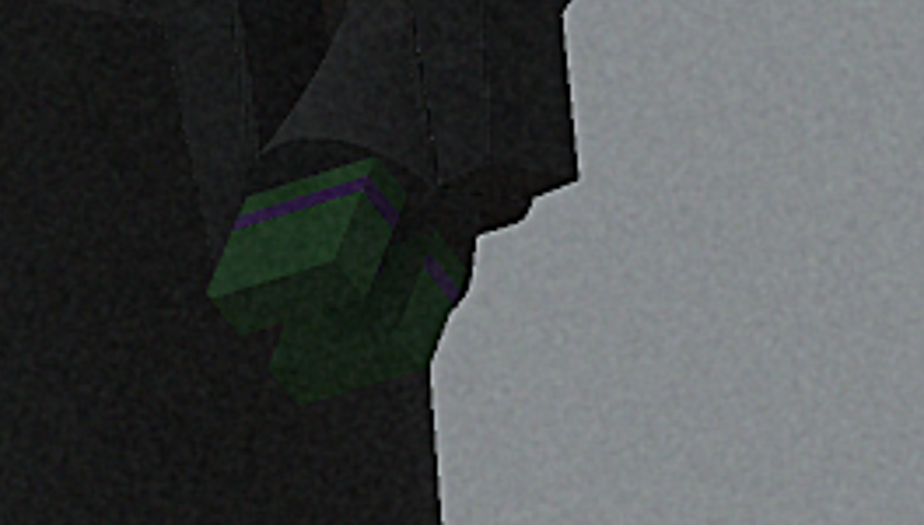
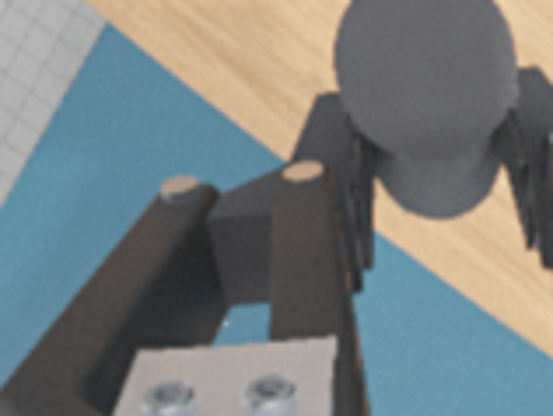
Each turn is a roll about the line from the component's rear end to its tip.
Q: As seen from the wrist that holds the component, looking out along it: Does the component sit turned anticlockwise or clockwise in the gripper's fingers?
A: Anticlockwise
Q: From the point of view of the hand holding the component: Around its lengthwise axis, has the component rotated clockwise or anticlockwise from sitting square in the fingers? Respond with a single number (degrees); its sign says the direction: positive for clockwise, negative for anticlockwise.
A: -5
